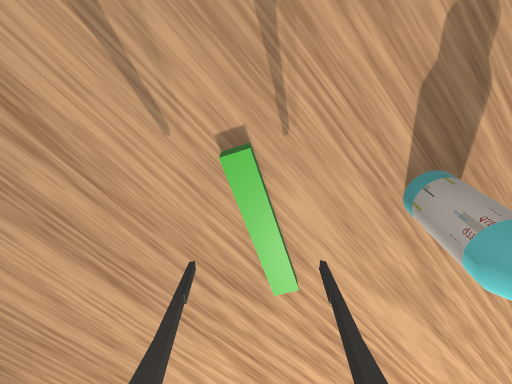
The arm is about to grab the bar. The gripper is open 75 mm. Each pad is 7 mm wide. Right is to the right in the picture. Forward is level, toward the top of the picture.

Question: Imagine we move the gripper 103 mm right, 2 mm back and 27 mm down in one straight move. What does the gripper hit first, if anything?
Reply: The bottle
